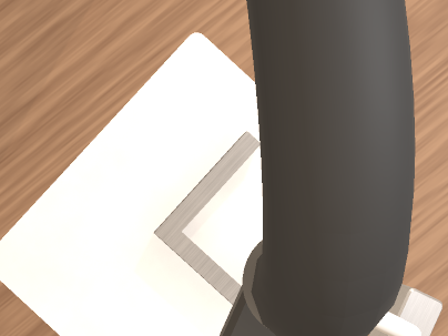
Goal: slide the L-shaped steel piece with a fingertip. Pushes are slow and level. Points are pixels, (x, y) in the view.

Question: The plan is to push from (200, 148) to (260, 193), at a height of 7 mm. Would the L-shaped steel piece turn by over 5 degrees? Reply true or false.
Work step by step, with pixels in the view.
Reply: In the view, it goes mostly right.
The center of mass is at (207, 222).
The push's line passes above the center of mass.
Pushing right, above the center of mass, turns it clockwise.
Answer: true
